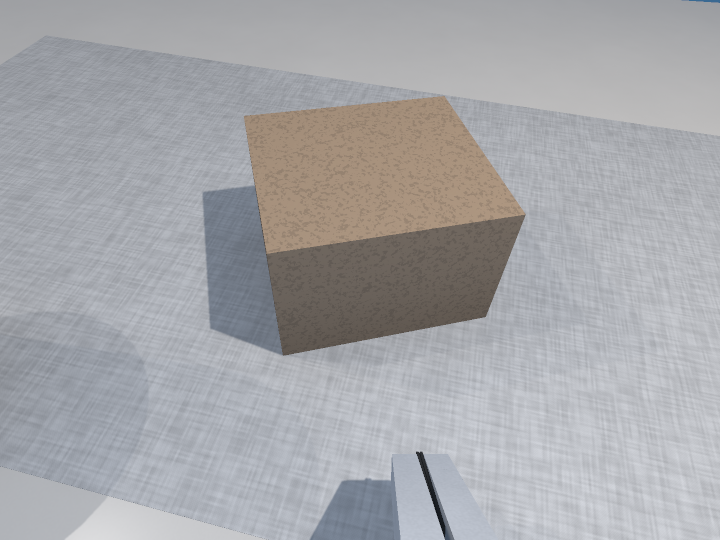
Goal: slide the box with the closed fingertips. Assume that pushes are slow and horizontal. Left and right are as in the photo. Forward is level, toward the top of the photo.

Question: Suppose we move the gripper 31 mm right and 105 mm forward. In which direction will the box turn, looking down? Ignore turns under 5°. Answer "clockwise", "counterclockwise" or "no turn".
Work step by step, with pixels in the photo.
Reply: The push goes from (418, 465) to (470, 222).
In the photo, it goes mostly up.
The center of mass is at (367, 219).
The push's line passes right of the center of mass.
Pushing up, right of the center of mass, turns it counterclockwise.
Answer: counterclockwise

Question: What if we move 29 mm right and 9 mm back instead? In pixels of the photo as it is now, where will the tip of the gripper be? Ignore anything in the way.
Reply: (522, 501)

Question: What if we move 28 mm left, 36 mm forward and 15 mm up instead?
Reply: (326, 332)

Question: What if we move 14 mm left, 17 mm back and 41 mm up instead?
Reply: (381, 478)

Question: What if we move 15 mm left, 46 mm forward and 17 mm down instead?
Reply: (364, 358)

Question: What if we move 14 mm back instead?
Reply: (422, 519)

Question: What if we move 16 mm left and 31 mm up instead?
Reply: (371, 419)

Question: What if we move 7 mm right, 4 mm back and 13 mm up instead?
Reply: (452, 466)
